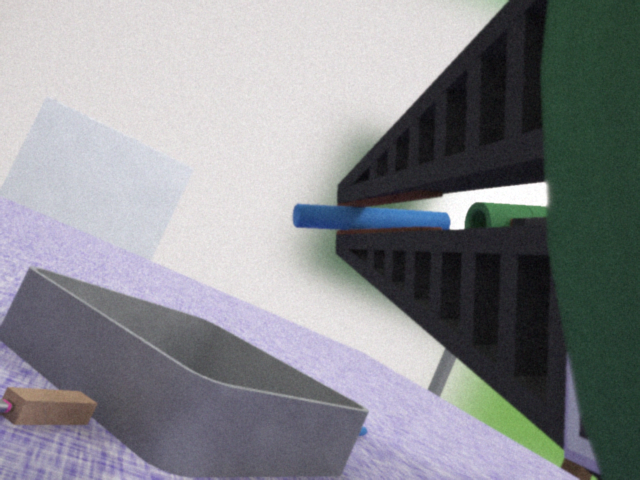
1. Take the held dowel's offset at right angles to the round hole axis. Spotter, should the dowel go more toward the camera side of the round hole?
Yes
